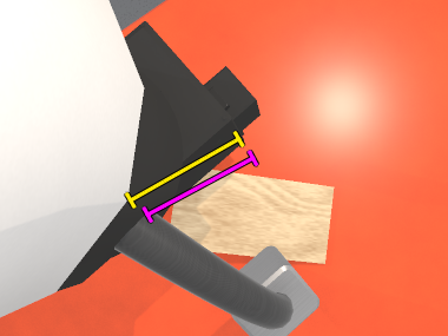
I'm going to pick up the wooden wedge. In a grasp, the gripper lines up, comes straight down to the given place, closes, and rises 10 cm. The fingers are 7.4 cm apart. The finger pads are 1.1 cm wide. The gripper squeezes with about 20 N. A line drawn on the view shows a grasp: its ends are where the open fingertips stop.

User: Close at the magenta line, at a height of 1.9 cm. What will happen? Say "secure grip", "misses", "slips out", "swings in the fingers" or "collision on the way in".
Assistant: slips out
